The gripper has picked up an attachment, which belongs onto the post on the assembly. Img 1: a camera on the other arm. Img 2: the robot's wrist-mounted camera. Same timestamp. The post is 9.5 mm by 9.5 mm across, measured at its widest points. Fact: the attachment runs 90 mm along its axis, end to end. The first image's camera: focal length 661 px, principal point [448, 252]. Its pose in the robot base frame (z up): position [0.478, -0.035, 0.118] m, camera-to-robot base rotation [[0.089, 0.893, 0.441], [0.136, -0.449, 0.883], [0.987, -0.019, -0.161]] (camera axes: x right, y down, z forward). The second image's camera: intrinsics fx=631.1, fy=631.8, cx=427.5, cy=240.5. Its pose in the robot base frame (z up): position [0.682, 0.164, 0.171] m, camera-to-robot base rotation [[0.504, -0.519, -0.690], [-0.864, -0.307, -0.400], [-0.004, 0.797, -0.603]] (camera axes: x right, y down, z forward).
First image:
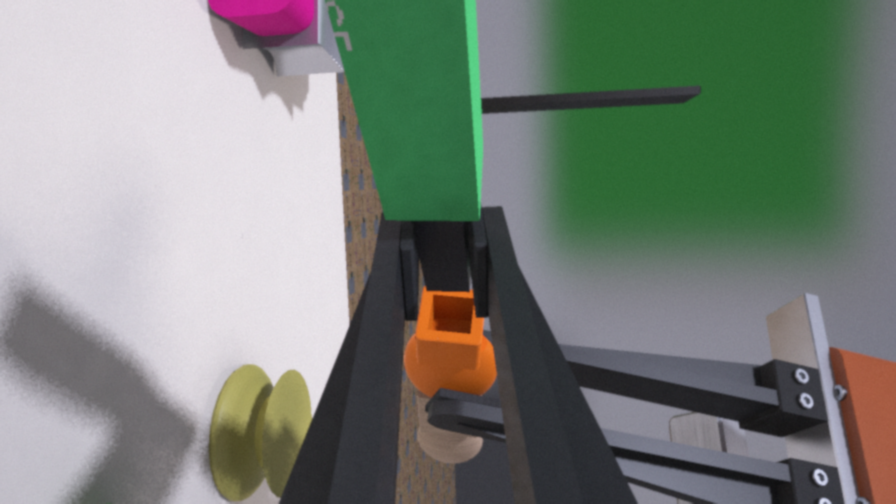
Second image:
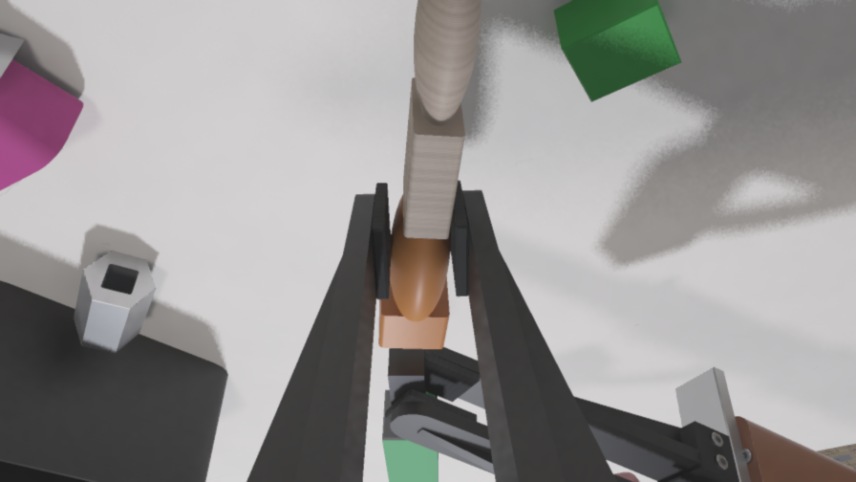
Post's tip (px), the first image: [449, 273]
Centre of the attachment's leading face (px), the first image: [451, 313]
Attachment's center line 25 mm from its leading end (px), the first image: [450, 364]
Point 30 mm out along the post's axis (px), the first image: [458, 331]
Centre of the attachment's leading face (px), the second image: [410, 322]
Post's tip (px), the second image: [406, 359]
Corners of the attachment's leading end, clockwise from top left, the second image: [379, 297], [440, 299], [444, 350], [378, 348]
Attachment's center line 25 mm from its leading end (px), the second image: [419, 252]
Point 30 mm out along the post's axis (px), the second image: [401, 292]
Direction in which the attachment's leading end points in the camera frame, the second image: [-0.09, 0.71, 0.70]
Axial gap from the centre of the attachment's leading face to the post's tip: 1.65 cm
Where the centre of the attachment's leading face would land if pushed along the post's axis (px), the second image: [412, 357]
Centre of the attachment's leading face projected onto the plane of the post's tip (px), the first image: [445, 279]

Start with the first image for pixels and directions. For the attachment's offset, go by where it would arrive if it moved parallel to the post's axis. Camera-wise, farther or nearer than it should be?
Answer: Nearer

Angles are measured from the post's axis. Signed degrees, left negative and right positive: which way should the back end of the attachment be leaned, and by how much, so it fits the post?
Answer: +5.4°

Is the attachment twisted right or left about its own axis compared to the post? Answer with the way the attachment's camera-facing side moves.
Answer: Left

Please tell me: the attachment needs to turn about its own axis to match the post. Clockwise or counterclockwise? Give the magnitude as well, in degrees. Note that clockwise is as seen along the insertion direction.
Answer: 2.5 degrees clockwise

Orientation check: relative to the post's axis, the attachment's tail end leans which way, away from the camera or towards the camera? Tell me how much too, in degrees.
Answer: 5.2 degrees towards
